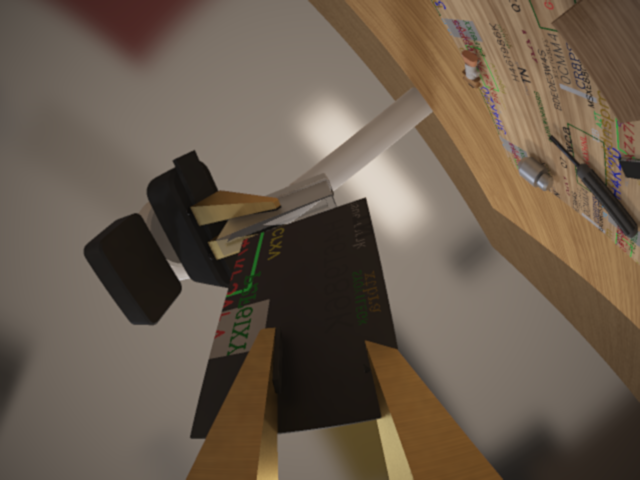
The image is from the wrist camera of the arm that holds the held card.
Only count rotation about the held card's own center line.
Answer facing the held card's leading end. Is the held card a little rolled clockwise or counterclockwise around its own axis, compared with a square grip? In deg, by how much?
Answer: Clockwise, 19°

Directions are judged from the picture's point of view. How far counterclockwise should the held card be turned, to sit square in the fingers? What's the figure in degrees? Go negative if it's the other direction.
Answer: -19
